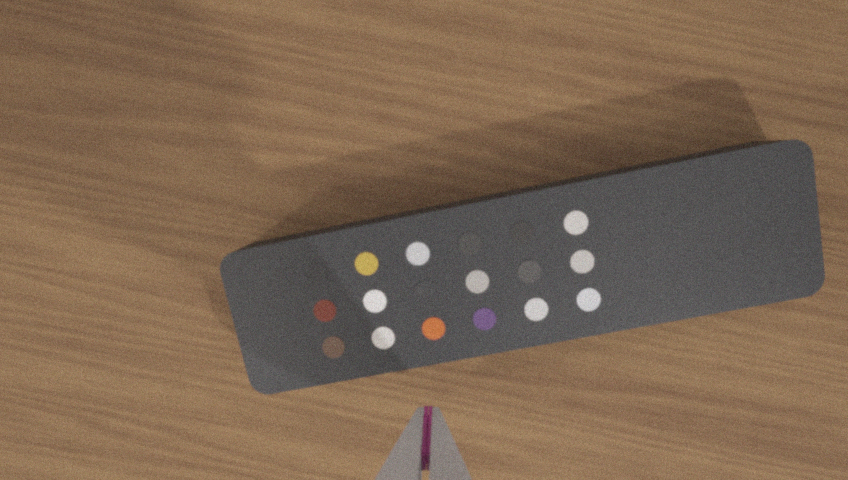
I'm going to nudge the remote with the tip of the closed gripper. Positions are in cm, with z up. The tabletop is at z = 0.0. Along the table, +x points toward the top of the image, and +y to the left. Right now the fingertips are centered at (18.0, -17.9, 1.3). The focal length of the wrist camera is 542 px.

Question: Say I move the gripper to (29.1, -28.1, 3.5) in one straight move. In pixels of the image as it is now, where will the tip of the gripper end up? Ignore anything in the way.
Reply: (830, 47)

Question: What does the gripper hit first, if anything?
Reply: The remote

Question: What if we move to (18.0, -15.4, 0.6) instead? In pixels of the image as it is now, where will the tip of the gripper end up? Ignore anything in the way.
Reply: (356, 403)
